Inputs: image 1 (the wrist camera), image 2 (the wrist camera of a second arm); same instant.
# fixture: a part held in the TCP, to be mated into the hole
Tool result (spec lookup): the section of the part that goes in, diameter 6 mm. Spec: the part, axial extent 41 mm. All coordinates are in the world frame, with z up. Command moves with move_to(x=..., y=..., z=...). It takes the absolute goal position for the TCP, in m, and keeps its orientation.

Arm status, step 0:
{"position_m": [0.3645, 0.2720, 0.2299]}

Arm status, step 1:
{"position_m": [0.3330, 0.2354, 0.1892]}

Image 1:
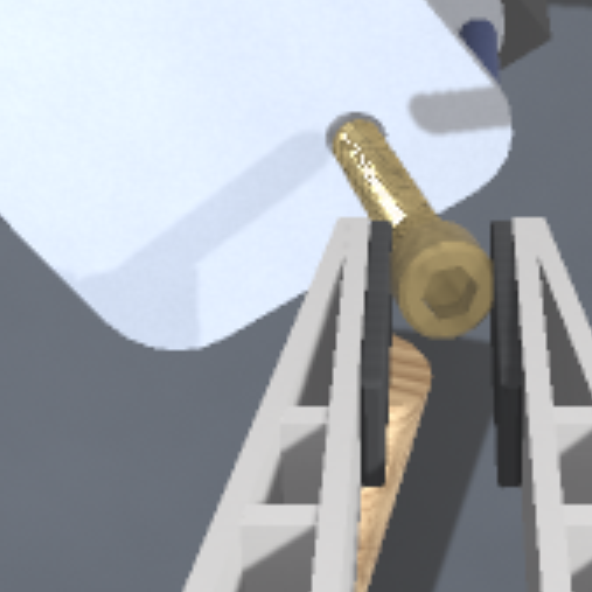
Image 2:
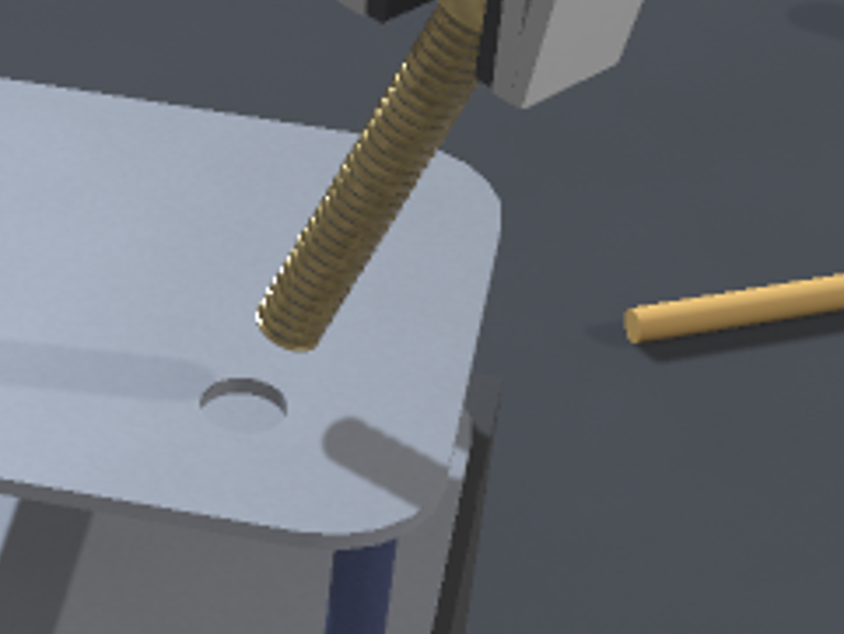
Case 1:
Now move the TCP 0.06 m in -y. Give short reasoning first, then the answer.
Now at [0.3330, 0.2354, 0.1892]
Move by [0.0000, -0.0600, 0.0000]
x: 0.3330 + 0.0000 = 0.3330
y: 0.2354 - 0.0600 = 0.1754
z: 0.1892 + 0.0000 = 0.1892
Final answer: move_to(x=0.3330, y=0.1754, z=0.1892)
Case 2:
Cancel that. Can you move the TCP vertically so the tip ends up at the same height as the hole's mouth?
move_to(x=0.3330, y=0.2354, z=0.1827)
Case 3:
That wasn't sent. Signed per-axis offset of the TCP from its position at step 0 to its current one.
[-0.0315, -0.0366, -0.0407]
